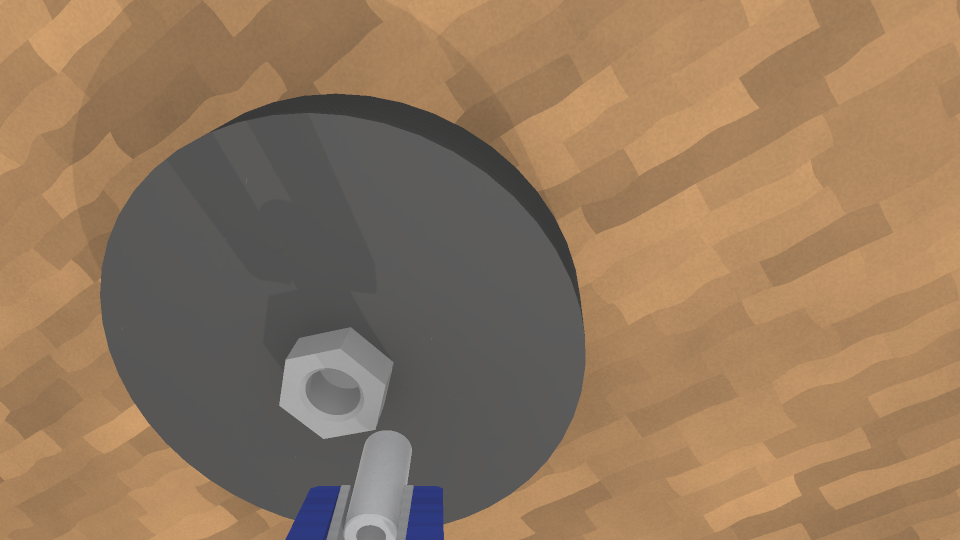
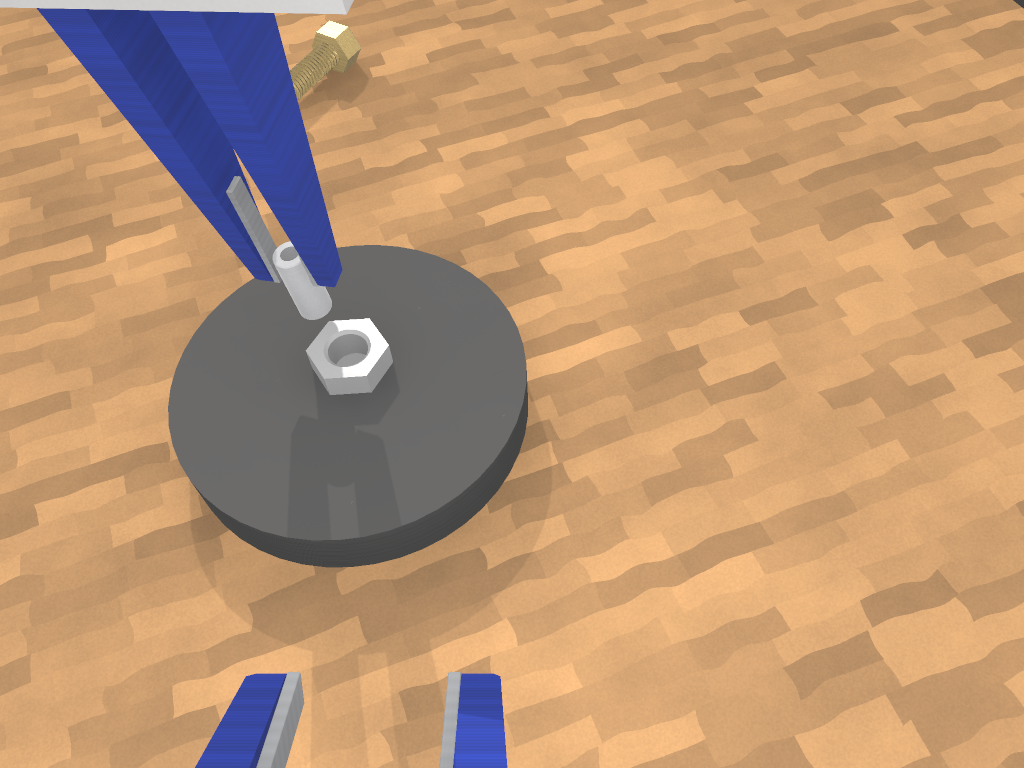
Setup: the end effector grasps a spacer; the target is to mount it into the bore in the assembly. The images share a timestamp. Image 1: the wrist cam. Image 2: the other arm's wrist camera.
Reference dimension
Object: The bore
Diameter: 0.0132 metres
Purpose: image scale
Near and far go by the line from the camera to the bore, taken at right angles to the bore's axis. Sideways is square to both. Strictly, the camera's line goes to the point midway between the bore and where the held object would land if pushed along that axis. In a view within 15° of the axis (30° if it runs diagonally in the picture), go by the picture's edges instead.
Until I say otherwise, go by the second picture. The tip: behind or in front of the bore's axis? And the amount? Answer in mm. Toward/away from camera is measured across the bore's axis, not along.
behind, 16.7 mm
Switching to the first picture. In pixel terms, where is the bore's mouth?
(331, 395)
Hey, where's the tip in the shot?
(388, 449)
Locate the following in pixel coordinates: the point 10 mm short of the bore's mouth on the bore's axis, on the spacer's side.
(318, 423)
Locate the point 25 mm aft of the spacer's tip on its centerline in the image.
(371, 533)
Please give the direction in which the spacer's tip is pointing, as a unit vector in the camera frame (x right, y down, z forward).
[0.00, -0.41, 0.91]
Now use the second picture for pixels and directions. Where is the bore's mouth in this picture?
(347, 347)
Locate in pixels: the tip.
(315, 306)
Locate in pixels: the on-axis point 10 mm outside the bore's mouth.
(341, 328)
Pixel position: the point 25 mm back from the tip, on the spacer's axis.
(290, 255)
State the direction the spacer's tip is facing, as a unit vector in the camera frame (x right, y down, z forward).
[0.13, 0.55, 0.82]
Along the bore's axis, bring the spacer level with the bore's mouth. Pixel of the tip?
(319, 316)
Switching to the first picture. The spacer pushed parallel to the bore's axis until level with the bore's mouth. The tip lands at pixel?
(392, 435)
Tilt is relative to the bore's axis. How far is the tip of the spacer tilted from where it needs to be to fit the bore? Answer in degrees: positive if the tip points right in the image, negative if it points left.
-4°
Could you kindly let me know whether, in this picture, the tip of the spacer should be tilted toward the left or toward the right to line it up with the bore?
The tip should be tilted toward the right.
